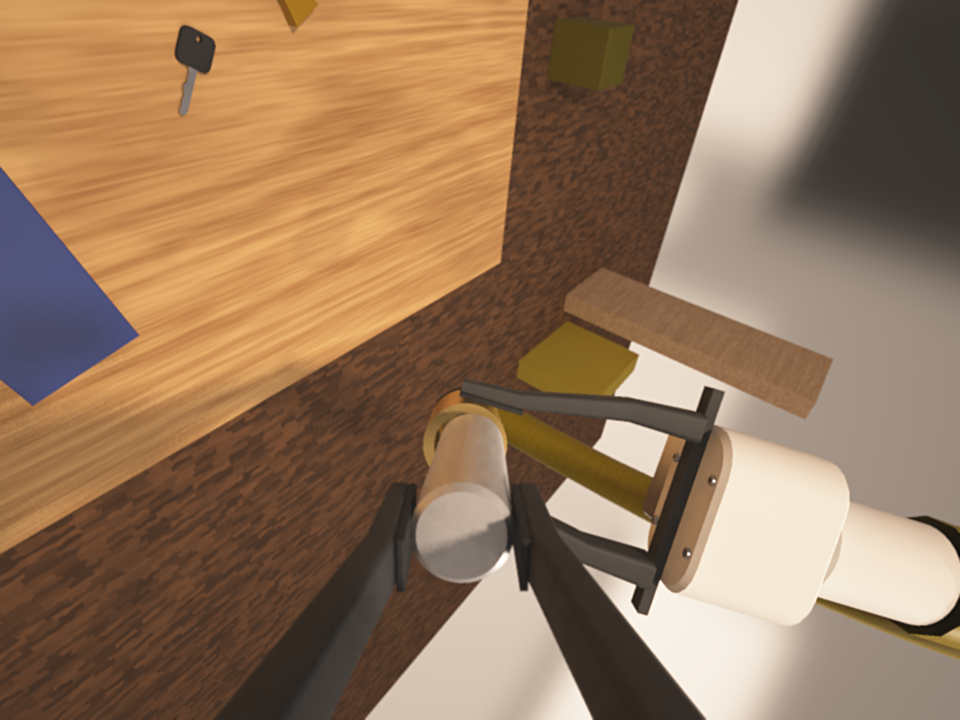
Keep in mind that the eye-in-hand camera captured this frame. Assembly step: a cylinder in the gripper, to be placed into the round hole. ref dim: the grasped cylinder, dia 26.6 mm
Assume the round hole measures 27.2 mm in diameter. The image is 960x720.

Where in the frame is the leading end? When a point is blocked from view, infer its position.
(471, 444)

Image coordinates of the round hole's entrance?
(465, 445)

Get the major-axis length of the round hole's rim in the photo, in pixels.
63 px

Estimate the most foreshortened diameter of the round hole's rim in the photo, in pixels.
61 px

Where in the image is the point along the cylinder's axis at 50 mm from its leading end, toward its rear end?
(467, 484)

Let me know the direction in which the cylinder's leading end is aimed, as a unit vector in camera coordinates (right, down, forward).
[0.01, -0.10, 0.99]

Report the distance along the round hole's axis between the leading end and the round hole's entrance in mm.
Unclear from nearly end-on: about 0 to 11 mm. A side view would settle it.

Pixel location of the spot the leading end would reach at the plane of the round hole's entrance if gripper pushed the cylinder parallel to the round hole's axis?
(471, 440)

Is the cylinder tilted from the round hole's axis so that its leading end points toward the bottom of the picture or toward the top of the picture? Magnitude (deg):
up, 1°

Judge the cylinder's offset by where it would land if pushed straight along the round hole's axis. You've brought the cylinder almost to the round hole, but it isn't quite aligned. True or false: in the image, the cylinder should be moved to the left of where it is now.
True

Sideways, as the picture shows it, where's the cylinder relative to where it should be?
Too far right

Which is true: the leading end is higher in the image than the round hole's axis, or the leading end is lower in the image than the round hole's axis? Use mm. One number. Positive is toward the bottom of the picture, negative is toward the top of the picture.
-2.1

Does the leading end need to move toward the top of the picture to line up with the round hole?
no

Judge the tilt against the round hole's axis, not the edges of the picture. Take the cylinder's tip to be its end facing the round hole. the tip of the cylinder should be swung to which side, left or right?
left

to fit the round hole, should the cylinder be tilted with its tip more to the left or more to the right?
left
